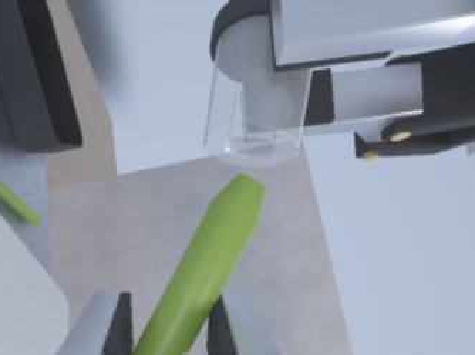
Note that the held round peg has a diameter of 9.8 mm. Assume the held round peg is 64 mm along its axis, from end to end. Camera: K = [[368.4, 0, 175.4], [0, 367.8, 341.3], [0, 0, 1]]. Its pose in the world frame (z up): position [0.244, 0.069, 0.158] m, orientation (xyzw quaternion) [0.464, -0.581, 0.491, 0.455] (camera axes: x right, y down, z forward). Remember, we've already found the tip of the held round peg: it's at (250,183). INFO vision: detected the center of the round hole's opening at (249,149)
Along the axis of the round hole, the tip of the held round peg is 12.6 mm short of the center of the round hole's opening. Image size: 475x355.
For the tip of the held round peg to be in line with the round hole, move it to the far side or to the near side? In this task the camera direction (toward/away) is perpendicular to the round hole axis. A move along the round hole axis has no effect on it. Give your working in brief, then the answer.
Tip at (250,183), round hole at (249,149)
Gap along the axis ≈ 12.6 mm
Pushed straight in, it lands at (261,112)
Its miss has a component of 37.9 px to the near side
Scale that way ≈ 2.39 px/mm
Offset = 37.9 / 2.39 = 15.9 mm
Final answer: far side
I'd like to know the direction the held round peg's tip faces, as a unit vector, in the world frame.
[0.80, 0.00, 0.60]
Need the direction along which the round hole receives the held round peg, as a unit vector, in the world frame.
[0.96, 0.00, 0.29]
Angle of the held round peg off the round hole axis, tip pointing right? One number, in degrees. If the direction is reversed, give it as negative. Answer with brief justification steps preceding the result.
Tip at (250,183)
30 mm back along its center line: (174,325)
If it were straight, that would be at (225,342)
The difference has a component of 53.3 px left
At about 5.16 px/mm, that's 53.3 / 5.16 = 10.3 mm
Its rear end leans asin(10.3 / 30) = 20° that way, so its tip points right
Final answer: 20
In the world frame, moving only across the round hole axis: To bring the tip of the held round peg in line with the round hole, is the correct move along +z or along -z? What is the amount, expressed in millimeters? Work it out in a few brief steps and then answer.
Move right ≈ -1.1 mm, along [-0.29, 0.05, 0.96]
Move to the far side ≈ 15.9 mm, along [-0.01, -1.00, 0.05]
z: -1.1 × 0.96 + 15.9 × 0.05 = -0.3 mm
Final answer: -z, 0.3 mm
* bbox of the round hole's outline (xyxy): [227, 139, 272, 158]
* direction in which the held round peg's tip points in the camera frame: [0.47, -0.87, -0.12]
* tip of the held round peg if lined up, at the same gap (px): (241,206)
